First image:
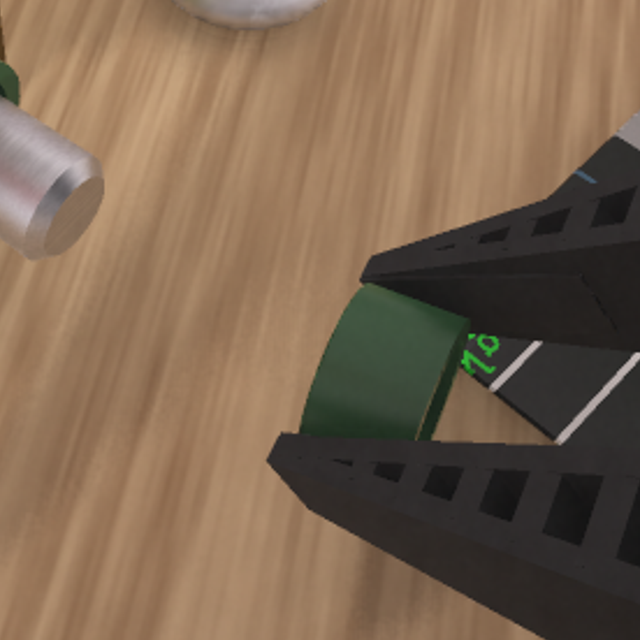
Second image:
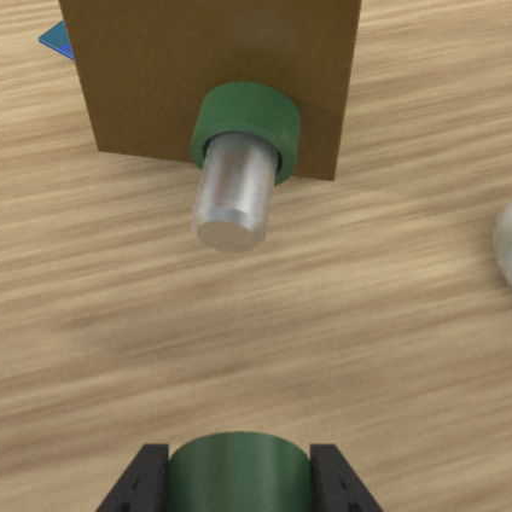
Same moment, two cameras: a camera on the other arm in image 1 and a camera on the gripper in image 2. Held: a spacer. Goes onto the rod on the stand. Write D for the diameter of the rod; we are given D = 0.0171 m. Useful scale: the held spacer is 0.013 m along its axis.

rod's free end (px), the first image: (75, 216)
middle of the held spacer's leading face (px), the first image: (334, 371)
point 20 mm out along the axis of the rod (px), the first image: (193, 298)
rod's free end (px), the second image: (226, 237)
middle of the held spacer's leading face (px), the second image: (239, 464)
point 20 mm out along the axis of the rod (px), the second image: (207, 330)
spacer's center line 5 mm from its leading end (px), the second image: (239, 495)
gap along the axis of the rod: 37.8 mm
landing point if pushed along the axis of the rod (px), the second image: (266, 272)
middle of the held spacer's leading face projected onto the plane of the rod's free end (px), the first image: (115, 223)

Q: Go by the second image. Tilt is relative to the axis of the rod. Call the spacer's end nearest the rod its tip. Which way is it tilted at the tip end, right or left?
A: left

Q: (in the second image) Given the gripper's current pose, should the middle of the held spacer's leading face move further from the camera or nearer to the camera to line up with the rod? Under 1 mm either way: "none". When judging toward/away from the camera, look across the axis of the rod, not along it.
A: nearer

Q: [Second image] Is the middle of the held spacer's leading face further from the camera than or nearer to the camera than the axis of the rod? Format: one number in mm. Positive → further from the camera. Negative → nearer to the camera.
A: 11.8

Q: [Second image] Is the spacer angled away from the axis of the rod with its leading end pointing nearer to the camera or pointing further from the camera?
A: further

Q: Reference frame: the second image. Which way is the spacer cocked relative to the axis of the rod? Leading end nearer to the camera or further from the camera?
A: further

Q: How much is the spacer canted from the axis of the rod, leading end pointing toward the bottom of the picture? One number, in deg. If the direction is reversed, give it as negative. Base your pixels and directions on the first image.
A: 12
